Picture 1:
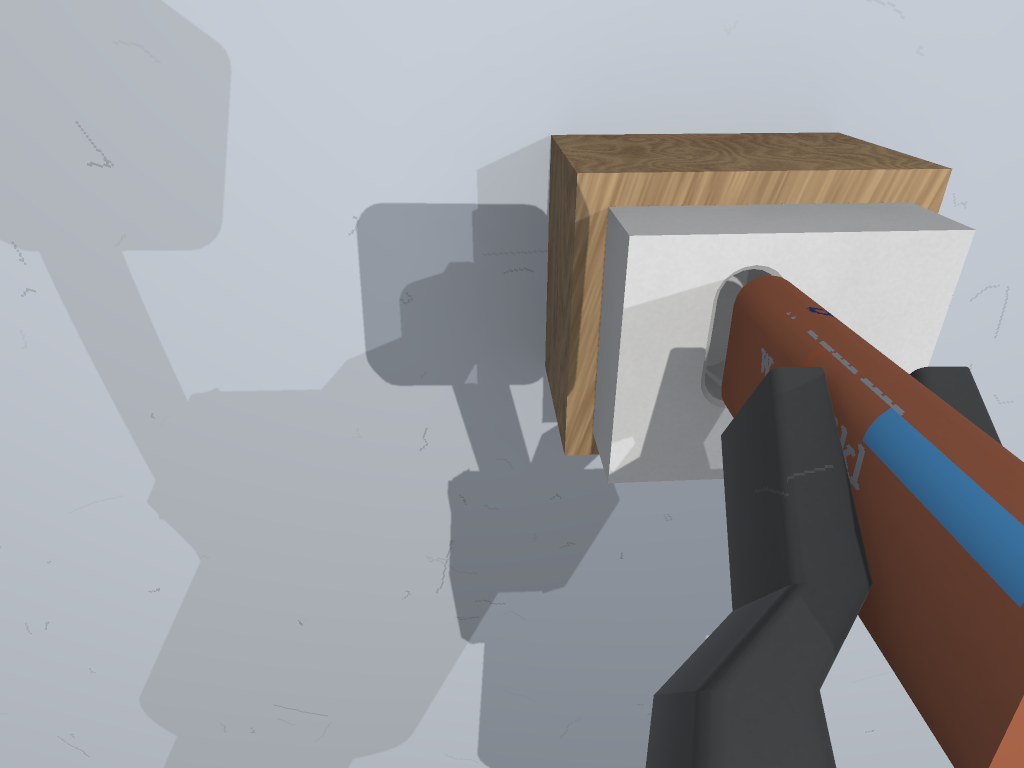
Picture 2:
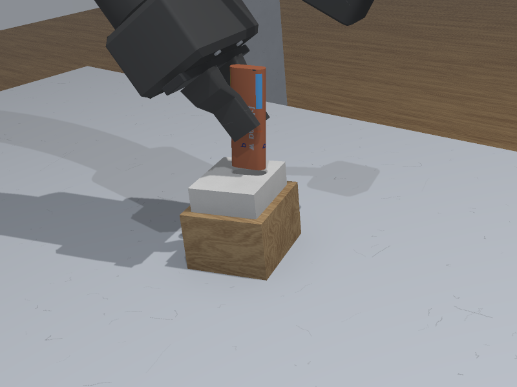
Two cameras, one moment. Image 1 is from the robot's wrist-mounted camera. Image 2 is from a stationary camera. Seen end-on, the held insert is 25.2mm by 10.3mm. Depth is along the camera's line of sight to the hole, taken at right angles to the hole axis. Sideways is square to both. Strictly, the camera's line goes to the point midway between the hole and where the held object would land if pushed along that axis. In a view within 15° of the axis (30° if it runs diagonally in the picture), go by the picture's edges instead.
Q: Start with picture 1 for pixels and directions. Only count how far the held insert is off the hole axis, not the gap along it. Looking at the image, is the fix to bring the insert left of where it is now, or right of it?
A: The fix is to bring it left.
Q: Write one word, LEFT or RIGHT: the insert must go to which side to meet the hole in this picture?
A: LEFT
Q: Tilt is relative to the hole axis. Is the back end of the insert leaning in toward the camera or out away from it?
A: toward
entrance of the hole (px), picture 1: [742, 340]
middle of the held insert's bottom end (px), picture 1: [757, 348]
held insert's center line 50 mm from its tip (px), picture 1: [924, 538]
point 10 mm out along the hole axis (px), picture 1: [765, 367]
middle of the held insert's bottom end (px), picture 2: [248, 166]
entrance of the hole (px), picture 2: [249, 171]
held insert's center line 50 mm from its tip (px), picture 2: [248, 96]
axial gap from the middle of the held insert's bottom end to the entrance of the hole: 4.3 mm
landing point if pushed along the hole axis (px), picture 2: [249, 171]
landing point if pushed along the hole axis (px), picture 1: [748, 337]
